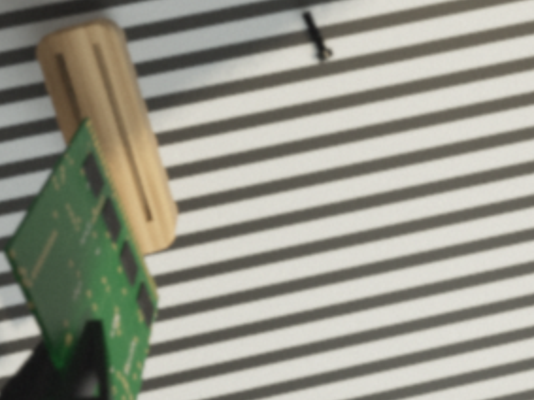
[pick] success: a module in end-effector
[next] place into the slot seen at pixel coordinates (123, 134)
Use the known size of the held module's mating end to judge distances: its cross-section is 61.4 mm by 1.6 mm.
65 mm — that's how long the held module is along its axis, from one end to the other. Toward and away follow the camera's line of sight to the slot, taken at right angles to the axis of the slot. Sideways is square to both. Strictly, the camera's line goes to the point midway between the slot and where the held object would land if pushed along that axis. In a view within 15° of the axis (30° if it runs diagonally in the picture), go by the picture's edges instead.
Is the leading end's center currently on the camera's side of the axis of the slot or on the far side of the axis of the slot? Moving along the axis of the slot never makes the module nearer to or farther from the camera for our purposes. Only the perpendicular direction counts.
Far side

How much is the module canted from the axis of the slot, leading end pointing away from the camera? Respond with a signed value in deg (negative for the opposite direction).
-9.3

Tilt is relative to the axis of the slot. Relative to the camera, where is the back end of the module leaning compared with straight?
Away from the camera

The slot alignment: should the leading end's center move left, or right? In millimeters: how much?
10.9 mm left

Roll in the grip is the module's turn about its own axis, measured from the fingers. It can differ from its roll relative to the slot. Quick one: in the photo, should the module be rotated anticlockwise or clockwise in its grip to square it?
It should be rotated clockwise in its grip.
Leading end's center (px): [123, 211]
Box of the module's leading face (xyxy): [84, 119, 159, 295]
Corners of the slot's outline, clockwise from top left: [91, 44], [99, 42], [153, 220], [146, 222]
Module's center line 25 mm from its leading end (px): [105, 261]
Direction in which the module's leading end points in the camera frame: [-0.04, -0.29, 0.96]
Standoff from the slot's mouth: 29.6 mm
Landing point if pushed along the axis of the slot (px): [137, 178]
